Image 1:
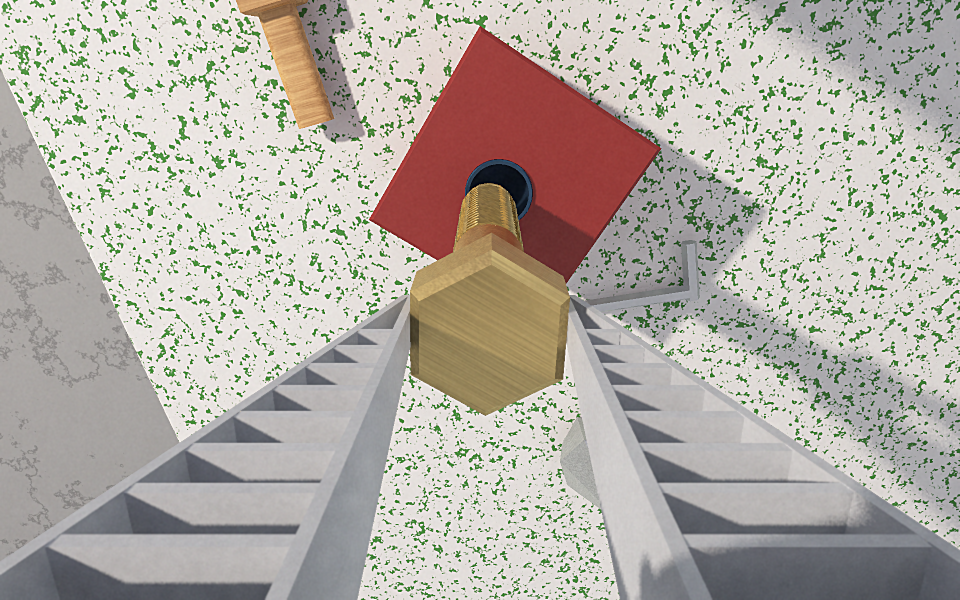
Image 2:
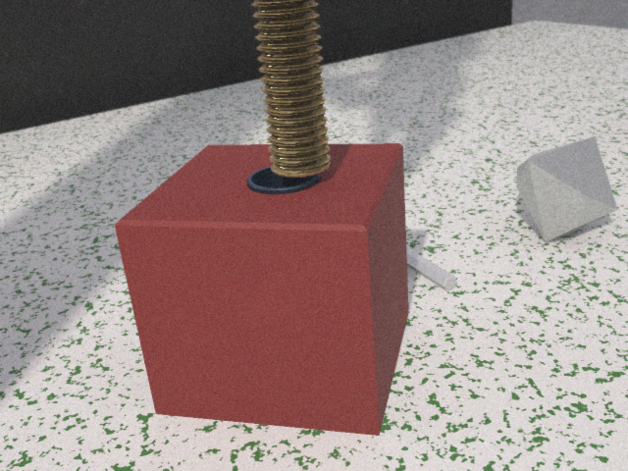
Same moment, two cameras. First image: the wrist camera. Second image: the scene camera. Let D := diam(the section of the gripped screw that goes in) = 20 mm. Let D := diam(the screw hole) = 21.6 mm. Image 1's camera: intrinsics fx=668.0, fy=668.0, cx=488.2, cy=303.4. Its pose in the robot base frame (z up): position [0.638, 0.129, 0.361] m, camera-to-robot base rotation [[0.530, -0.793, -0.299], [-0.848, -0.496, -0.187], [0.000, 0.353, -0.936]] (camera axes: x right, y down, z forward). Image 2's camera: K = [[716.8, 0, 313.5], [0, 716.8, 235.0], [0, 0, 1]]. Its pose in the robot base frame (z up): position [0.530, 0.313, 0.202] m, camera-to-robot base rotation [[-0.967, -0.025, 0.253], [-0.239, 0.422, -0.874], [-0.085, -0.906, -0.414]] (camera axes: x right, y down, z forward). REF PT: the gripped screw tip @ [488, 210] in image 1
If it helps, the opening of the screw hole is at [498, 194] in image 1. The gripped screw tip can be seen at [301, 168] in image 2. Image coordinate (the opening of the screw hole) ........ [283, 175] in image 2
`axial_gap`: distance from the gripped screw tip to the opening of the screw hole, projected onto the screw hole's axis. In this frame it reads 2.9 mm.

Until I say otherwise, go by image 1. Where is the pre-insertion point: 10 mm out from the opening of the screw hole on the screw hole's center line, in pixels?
[499, 200]

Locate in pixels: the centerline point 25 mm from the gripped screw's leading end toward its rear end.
[488, 227]

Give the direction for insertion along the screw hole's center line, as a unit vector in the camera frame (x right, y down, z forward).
[0.00, -0.35, 0.94]

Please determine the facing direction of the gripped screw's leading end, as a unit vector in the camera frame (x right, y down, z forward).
[0.00, -0.35, 0.94]

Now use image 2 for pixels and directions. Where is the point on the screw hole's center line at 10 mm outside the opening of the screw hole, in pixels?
[280, 146]

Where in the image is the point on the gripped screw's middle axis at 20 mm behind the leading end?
[295, 107]

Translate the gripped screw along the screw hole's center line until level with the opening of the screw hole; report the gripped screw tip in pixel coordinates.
[301, 176]

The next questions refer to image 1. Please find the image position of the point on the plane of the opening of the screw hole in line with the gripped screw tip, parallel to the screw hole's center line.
[488, 208]

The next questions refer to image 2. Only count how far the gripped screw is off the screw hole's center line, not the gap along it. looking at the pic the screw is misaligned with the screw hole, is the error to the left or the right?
to the right

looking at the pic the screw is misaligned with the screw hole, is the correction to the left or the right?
to the left

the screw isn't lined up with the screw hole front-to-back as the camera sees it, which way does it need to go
back, away from the camera

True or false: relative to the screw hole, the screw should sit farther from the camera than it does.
True
